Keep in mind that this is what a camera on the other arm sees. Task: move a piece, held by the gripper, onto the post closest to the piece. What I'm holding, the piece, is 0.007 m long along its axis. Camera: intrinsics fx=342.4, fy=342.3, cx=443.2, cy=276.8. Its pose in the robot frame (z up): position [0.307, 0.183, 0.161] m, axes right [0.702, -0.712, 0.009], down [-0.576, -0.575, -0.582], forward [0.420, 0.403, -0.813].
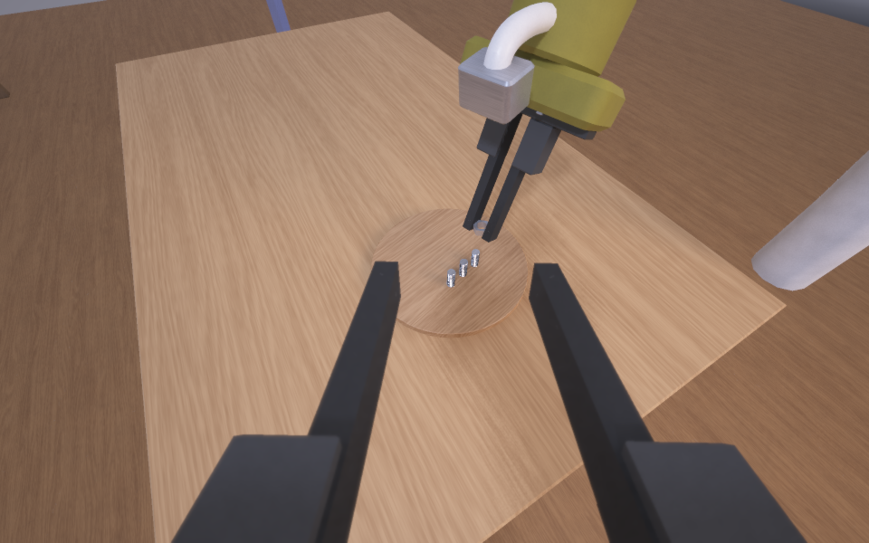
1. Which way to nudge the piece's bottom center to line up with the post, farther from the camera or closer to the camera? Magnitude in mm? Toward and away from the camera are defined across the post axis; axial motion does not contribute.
farther, 1.2 mm

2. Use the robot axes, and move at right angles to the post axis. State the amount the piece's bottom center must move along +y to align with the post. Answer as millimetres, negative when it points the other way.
2.7

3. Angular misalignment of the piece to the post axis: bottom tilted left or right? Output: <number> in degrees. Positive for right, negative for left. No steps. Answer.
5

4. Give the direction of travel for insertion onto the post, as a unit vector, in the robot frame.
[0.00, 0.00, -1.00]

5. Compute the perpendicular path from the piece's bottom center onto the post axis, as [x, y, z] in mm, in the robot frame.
[-0.4, 2.7, 0.0]

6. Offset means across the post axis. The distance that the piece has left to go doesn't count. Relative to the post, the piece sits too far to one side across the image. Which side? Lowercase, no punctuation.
right

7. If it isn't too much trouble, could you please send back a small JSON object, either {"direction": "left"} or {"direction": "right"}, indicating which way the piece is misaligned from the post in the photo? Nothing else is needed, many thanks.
{"direction": "right"}

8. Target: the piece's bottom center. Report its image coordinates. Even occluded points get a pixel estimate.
(481,231)

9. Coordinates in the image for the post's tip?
(475,251)

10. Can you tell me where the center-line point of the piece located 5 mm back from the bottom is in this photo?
(481,226)

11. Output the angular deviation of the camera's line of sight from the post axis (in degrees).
40°

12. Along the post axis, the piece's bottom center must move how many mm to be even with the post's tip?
30.6 mm

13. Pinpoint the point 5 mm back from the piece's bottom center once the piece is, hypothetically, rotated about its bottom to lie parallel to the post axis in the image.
(482,227)

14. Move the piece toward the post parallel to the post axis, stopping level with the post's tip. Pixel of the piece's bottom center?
(478,253)

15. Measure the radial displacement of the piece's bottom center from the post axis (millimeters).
2.7 mm
